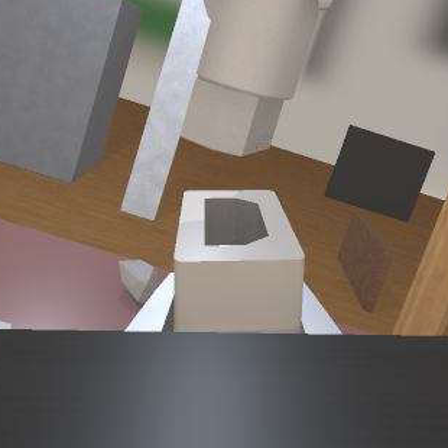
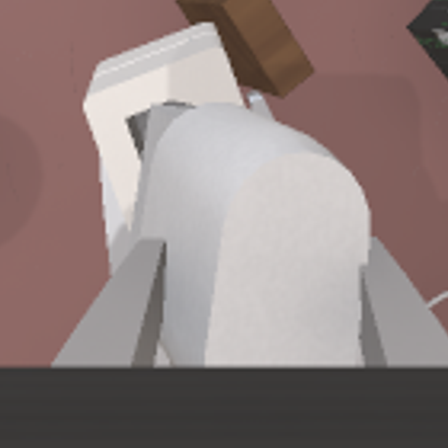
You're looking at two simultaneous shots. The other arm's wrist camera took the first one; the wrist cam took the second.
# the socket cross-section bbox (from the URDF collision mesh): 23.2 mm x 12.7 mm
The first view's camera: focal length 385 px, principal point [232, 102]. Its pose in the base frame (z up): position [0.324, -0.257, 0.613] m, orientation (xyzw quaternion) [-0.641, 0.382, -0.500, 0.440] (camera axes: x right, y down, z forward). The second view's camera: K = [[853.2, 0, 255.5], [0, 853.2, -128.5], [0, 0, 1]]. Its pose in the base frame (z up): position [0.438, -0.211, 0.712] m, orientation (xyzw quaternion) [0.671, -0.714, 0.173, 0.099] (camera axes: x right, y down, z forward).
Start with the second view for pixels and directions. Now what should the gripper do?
Swing the grasped plug's rear end 14.6° to the left and 3.8° away from the viewer, pivoting on its tip. Turn it 30.0° anticlockwise, as seen from its rear end. Shift the grasped plug 1.5 mm to the right and 2.6 mm away from the viewer. Then guide it straight in.
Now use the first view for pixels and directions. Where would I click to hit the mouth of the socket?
[233, 218]
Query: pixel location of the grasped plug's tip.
[231, 142]
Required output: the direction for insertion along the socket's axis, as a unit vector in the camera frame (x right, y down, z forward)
[-0.02, 0.99, 0.13]
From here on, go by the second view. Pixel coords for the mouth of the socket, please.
[189, 172]
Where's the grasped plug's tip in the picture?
[180, 193]
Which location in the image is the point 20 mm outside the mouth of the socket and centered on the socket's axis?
[193, 222]
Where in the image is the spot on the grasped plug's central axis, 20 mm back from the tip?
[227, 236]
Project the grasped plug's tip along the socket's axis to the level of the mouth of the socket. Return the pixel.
[178, 157]
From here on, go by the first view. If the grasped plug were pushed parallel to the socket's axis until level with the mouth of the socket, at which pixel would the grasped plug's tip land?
[229, 212]
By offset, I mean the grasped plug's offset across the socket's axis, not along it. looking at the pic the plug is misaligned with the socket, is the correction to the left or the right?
to the right
